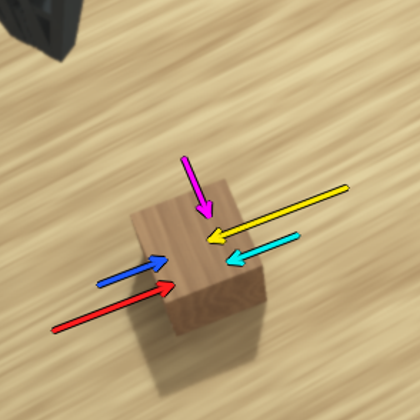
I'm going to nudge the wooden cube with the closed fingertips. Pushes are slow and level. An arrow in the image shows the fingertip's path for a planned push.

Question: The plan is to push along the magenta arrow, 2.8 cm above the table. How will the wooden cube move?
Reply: It slides, and turns clockwise by about 25° (seen from above).
